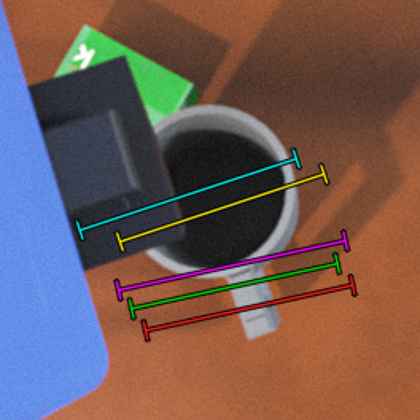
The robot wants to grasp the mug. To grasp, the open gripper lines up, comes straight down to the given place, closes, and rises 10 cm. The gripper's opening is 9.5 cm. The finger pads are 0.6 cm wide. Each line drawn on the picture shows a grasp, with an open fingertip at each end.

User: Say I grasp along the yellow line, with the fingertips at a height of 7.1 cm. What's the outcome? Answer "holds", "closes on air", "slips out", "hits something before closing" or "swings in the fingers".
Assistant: holds
